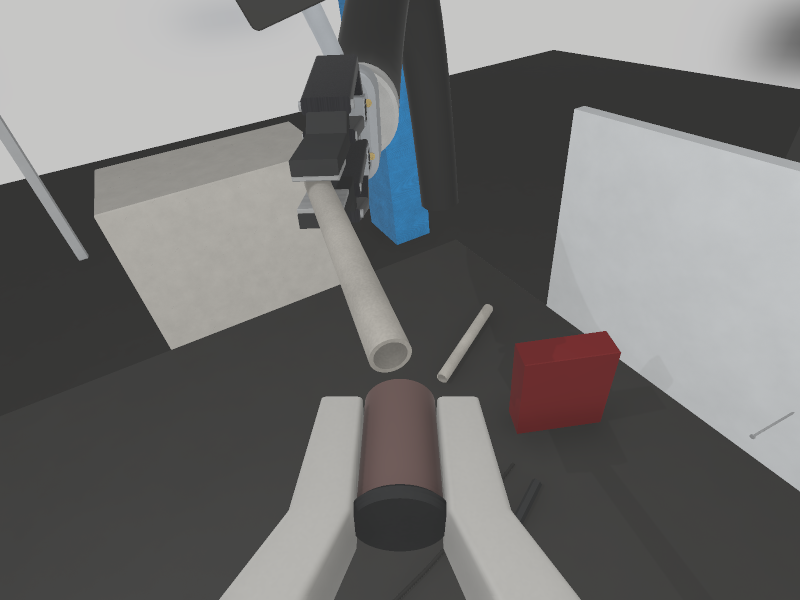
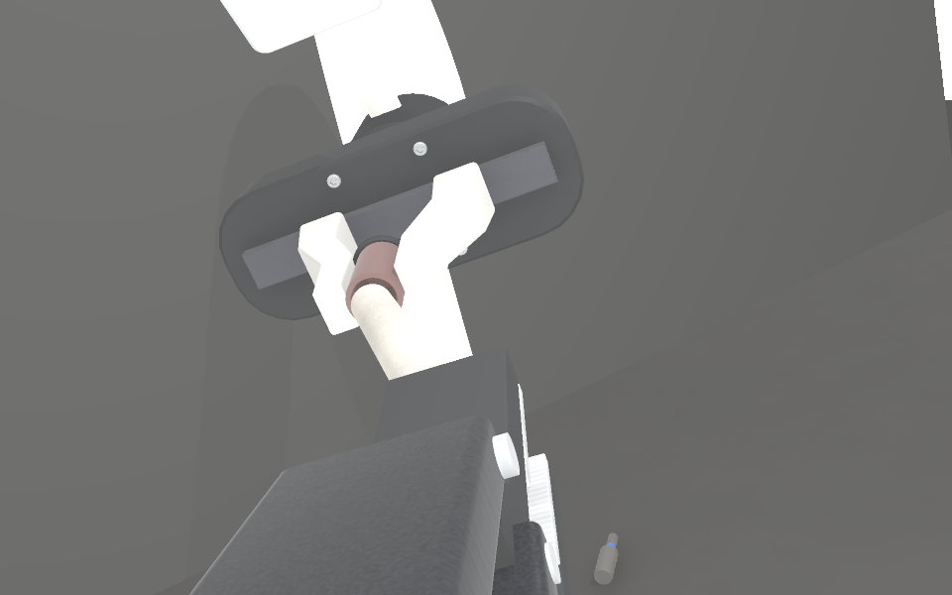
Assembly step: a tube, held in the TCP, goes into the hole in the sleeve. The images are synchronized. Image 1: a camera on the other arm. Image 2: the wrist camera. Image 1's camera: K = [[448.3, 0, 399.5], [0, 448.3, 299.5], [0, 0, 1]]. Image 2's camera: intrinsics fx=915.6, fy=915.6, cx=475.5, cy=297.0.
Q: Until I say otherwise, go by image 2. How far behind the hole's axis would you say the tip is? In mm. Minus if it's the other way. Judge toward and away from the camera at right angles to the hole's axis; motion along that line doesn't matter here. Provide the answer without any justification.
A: -4.2

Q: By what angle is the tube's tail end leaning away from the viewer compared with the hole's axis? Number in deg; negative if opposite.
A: -13

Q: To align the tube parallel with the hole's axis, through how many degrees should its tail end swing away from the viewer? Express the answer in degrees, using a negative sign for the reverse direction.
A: 13

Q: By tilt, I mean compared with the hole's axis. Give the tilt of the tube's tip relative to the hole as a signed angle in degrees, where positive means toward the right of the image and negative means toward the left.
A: -12°

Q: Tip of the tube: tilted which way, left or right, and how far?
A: 12° to the left
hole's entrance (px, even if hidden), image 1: (399, 404)
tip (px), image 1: (390, 355)
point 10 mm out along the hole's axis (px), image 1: (399, 374)
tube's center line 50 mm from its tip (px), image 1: (349, 257)
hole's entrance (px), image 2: (374, 299)
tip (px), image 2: (372, 304)
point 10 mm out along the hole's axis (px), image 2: (370, 313)
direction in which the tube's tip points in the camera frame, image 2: [-0.26, -0.22, 0.94]
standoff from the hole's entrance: 13.3 mm
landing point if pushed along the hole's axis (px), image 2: (377, 286)
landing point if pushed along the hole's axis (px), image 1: (389, 394)
